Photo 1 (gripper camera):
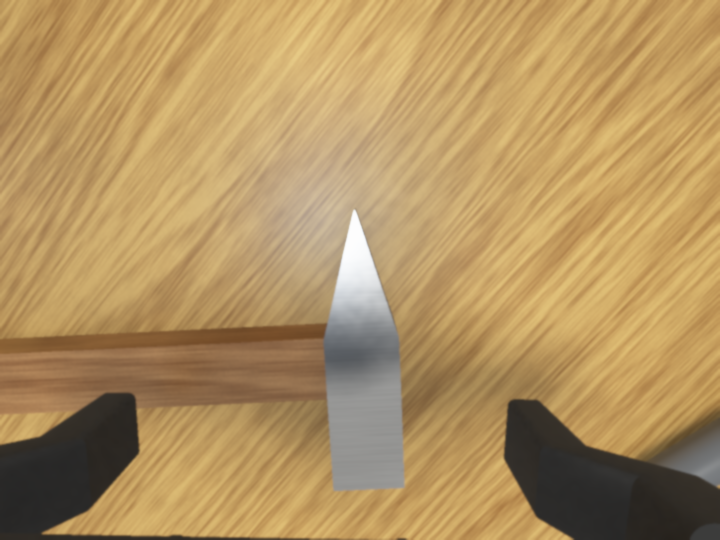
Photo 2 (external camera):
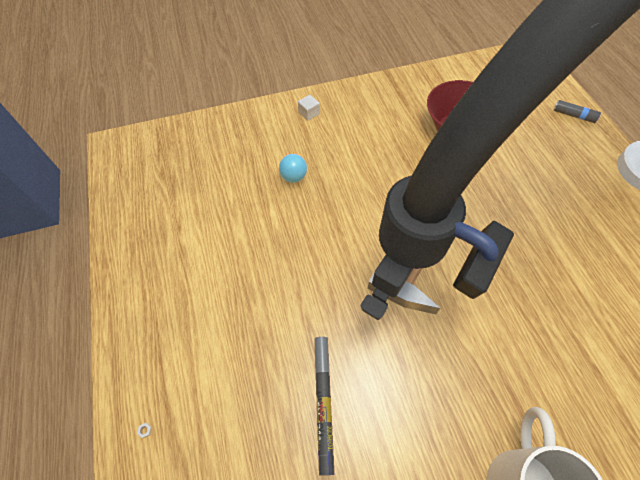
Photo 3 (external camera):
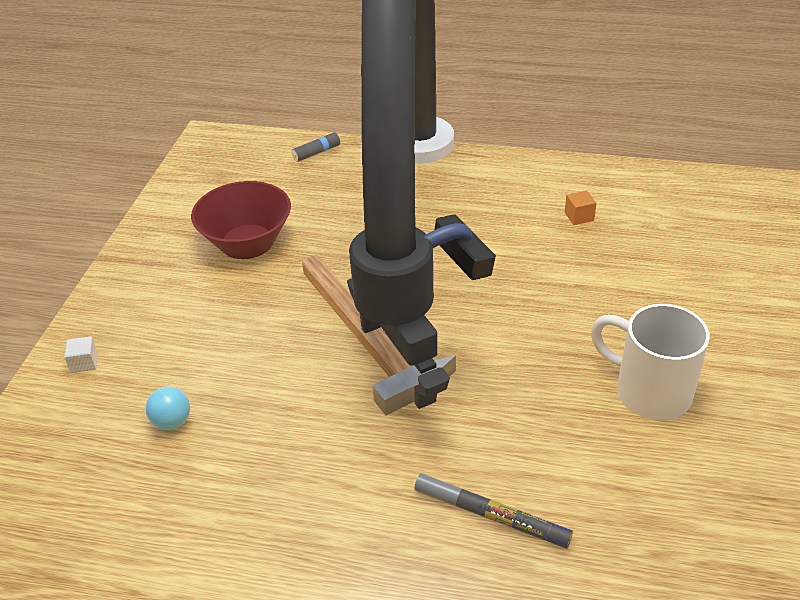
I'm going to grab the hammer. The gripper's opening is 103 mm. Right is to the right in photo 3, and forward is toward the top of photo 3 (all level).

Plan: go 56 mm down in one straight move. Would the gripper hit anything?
Yes.
